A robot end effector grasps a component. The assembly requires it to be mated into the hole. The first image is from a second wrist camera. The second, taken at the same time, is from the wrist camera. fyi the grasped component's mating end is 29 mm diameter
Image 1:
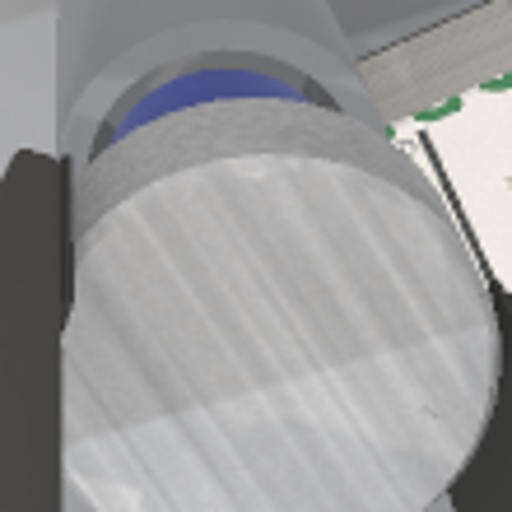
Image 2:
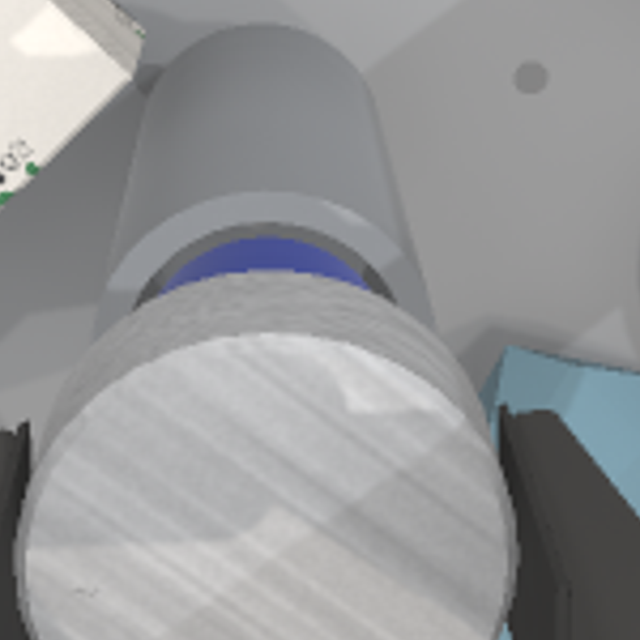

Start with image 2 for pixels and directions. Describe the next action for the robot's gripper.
It's lined up and straight, so push it straight in.
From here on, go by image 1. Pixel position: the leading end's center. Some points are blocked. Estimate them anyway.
(222, 181)
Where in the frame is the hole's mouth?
(223, 179)
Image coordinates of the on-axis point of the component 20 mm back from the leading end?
(241, 267)
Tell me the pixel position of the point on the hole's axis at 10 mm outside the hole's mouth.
(232, 219)
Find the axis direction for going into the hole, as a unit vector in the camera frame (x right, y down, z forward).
[0.01, -0.29, 0.96]
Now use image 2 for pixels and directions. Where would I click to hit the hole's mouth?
(265, 355)
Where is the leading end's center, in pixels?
(265, 353)
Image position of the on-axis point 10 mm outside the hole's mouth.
(266, 399)
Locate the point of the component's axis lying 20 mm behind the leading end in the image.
(267, 447)
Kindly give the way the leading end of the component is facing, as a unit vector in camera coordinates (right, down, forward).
[-0.05, -0.24, 0.97]
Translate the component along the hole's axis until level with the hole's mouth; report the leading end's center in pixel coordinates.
(265, 353)
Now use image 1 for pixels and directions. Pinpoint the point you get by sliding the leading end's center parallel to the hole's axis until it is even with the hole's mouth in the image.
(222, 181)
